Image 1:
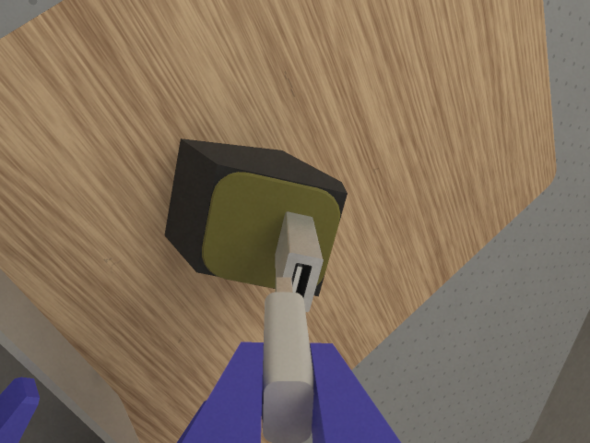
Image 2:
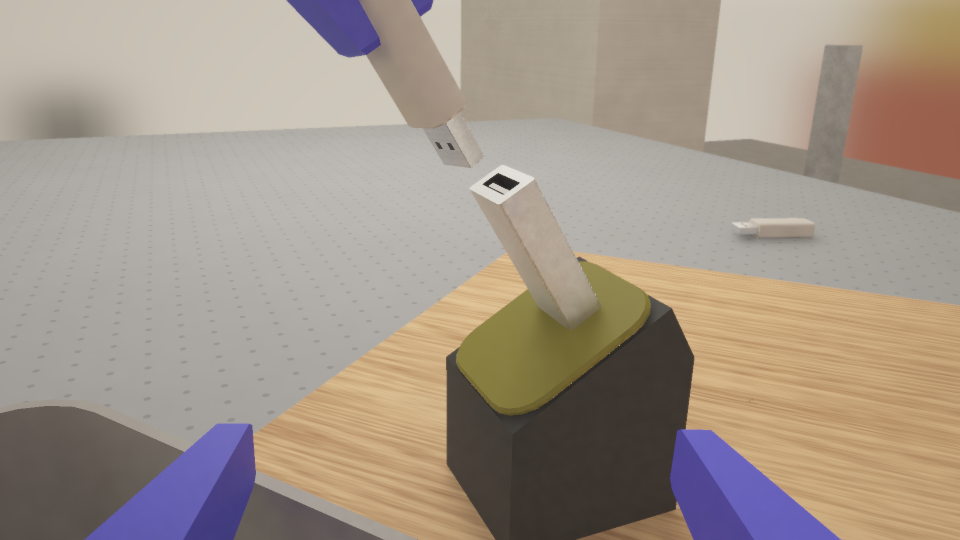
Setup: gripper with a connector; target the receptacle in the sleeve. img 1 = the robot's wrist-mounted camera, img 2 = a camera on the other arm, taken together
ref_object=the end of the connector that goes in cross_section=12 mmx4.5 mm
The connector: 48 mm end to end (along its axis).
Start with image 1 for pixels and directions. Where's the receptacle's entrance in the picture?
(299,283)

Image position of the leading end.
(282,296)

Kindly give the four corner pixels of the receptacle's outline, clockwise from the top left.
(295,262), (312,265), (302,303), (286,299)

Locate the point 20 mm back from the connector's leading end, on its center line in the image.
(284,334)

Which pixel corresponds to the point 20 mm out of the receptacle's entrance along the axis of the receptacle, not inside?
(303,316)

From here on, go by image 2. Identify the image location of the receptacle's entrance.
(500,183)

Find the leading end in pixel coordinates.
(464,161)

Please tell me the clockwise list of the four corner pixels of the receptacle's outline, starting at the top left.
(481,184), (497,172), (520,182), (503,195)

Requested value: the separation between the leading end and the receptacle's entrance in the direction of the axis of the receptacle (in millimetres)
10.0

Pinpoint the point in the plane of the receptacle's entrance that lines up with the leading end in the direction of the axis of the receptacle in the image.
(484,196)

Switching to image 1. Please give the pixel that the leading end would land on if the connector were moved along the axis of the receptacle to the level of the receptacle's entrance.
(282,281)

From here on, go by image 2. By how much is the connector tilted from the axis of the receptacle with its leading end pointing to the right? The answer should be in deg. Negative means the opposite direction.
0

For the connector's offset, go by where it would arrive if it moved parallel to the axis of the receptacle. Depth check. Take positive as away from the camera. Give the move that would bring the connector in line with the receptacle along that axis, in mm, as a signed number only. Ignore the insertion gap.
+1.8

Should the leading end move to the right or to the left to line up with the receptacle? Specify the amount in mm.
4.8 mm right

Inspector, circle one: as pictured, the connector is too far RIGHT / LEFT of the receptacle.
Left

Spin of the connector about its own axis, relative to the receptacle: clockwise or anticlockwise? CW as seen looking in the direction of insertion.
anticlockwise
